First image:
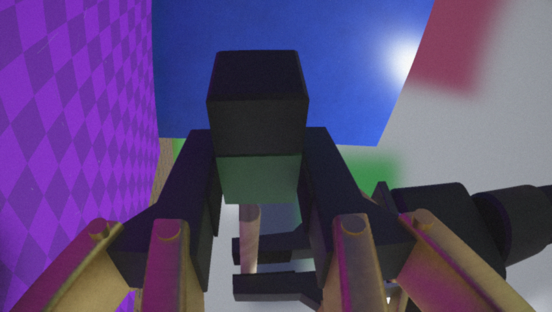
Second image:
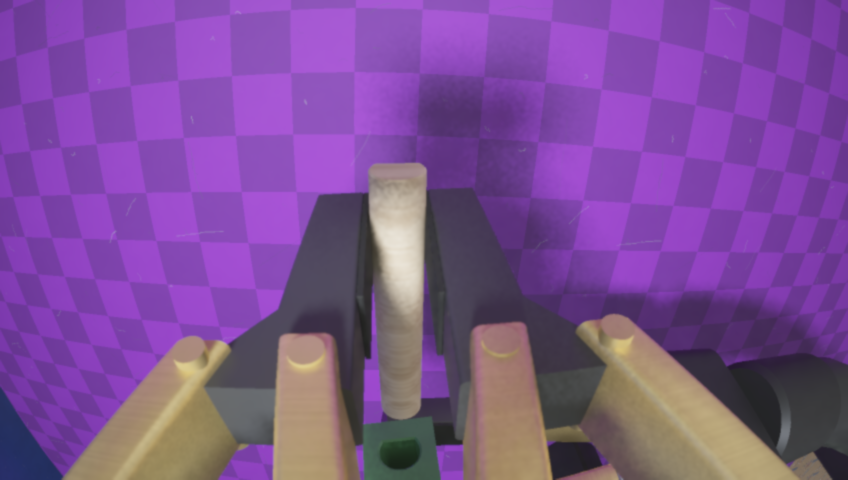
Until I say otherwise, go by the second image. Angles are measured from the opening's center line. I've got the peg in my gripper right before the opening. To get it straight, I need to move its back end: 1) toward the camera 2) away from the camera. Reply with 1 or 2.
1
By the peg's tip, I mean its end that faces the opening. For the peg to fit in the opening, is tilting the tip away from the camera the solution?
Yes
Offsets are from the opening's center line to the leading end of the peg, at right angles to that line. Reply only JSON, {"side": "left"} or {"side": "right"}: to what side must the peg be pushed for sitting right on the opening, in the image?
{"side": "left"}
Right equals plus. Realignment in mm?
-3.2 mm
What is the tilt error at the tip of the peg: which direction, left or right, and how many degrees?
Left, 6°
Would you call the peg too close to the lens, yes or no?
No
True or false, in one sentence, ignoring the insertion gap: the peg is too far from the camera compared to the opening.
True, it is too far from the camera.
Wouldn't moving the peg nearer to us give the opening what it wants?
Yes
